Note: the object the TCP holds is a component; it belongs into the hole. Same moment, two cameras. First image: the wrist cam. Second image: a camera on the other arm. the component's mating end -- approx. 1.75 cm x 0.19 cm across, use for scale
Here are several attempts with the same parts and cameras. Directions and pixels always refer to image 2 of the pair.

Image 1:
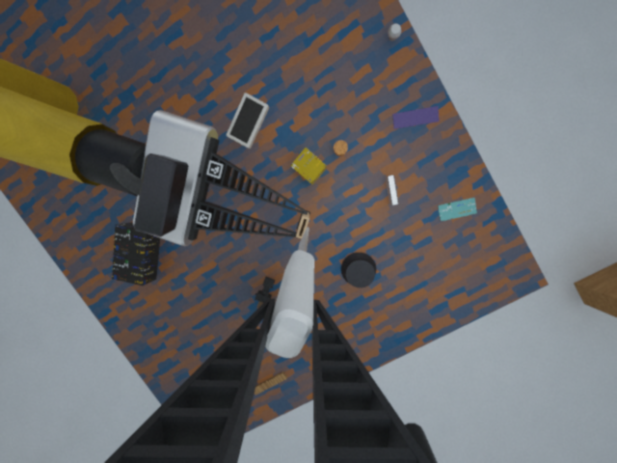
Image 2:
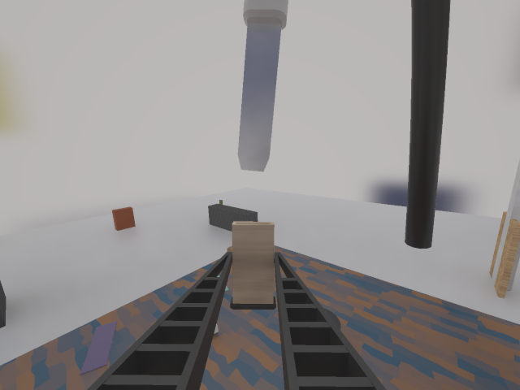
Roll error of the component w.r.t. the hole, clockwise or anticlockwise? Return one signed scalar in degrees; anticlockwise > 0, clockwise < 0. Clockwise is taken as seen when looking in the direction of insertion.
-7
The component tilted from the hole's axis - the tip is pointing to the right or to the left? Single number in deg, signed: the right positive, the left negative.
-5
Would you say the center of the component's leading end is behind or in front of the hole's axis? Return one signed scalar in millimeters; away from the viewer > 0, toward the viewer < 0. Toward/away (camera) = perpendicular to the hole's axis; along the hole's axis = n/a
+2.3
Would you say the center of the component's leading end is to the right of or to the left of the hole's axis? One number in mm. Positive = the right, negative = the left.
-0.6
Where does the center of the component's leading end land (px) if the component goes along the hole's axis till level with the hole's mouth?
[252, 222]

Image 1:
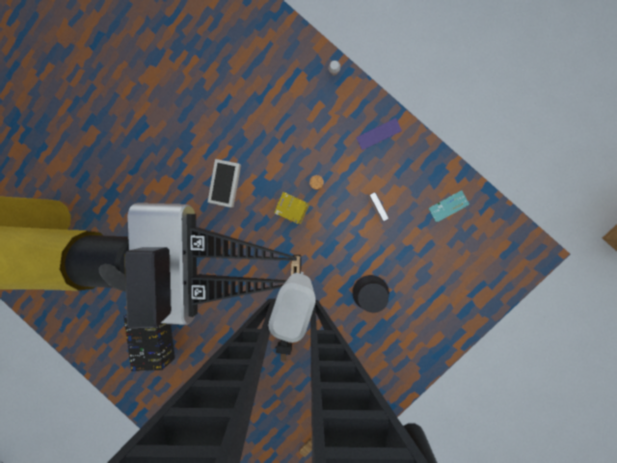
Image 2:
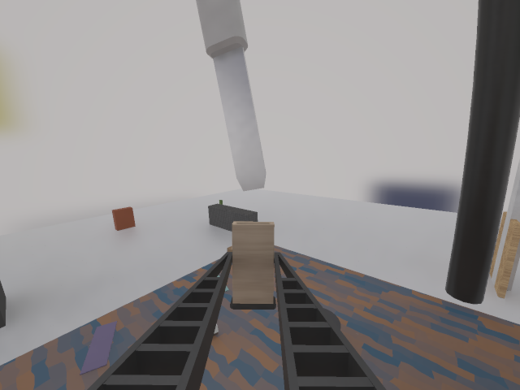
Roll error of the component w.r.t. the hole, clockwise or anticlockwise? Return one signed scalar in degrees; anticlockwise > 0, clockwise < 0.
-17
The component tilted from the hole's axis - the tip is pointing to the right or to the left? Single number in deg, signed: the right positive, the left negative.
+11
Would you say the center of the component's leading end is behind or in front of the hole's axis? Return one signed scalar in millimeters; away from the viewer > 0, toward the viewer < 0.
+5.2
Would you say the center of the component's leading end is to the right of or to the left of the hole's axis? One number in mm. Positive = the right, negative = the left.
+0.2
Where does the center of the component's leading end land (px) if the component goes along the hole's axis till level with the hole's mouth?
[253, 221]

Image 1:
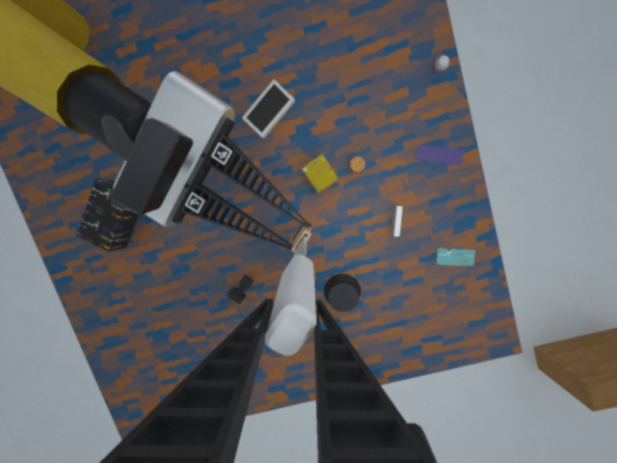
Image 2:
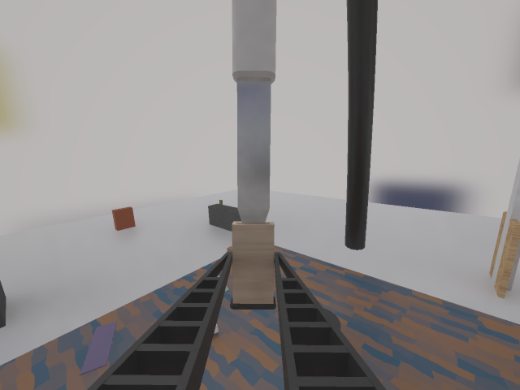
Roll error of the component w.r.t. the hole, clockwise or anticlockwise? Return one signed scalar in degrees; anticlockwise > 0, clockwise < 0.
0
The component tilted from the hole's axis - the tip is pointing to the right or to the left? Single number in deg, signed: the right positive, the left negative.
0
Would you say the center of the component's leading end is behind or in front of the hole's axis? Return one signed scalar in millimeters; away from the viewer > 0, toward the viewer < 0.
-0.4
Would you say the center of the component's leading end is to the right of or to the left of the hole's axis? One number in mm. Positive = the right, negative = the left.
+0.1
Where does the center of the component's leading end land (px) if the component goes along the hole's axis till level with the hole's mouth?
[253, 223]

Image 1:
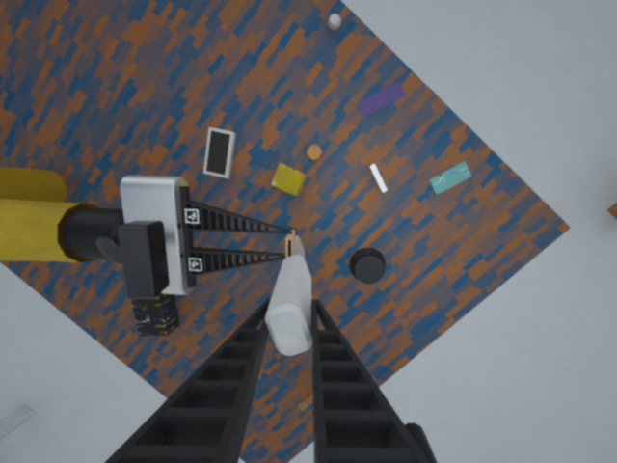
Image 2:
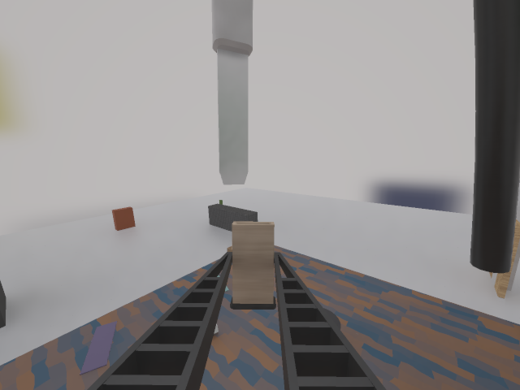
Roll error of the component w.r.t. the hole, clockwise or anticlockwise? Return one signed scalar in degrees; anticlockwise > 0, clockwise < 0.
+22
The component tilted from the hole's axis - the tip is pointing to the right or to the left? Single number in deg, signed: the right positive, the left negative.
0
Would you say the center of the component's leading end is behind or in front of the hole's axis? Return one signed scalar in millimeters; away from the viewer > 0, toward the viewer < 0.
+13.1
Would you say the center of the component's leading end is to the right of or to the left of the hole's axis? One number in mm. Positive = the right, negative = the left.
-11.1
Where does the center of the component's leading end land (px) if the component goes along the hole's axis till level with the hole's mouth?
[234, 218]

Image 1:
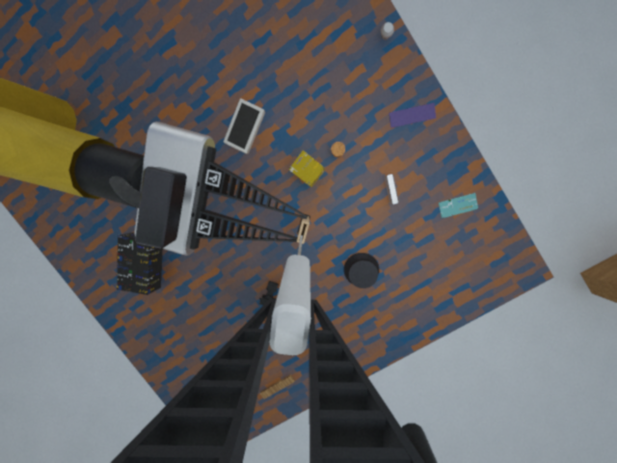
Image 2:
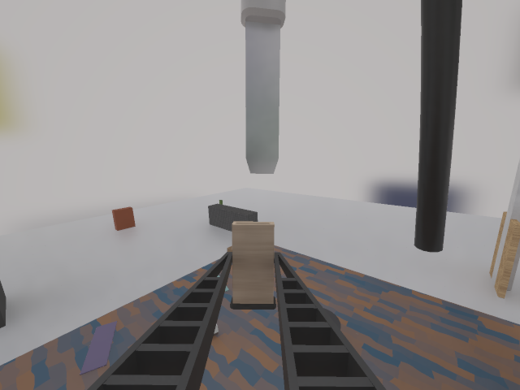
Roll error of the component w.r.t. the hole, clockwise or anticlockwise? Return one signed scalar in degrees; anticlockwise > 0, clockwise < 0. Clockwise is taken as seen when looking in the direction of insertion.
+8
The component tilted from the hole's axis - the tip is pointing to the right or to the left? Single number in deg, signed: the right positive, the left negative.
0
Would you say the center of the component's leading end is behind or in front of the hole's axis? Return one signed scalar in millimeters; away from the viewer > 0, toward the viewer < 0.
-0.7
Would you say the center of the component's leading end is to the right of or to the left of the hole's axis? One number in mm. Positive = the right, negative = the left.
+4.6
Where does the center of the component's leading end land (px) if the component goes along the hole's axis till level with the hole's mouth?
[261, 223]

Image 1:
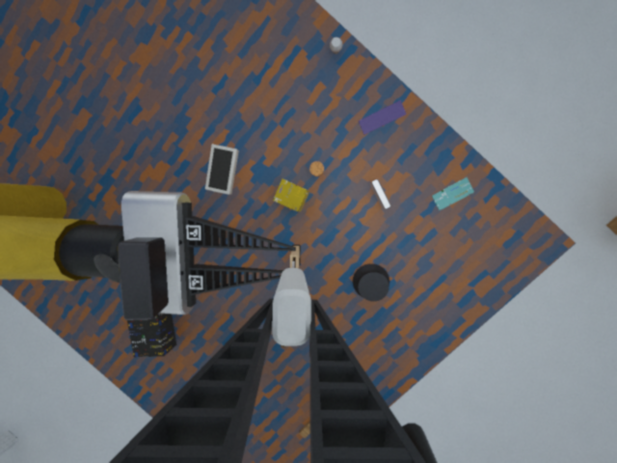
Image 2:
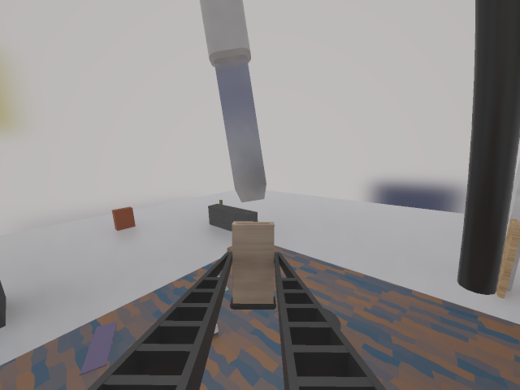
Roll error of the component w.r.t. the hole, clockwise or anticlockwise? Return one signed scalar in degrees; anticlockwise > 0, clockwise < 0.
0
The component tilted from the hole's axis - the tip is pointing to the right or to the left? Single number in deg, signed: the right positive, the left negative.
+9
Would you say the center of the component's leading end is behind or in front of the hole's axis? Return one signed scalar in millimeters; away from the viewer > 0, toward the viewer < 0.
-0.1
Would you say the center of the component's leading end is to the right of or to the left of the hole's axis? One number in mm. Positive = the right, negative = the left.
-0.2
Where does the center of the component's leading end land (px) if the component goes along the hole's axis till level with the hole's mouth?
[253, 223]
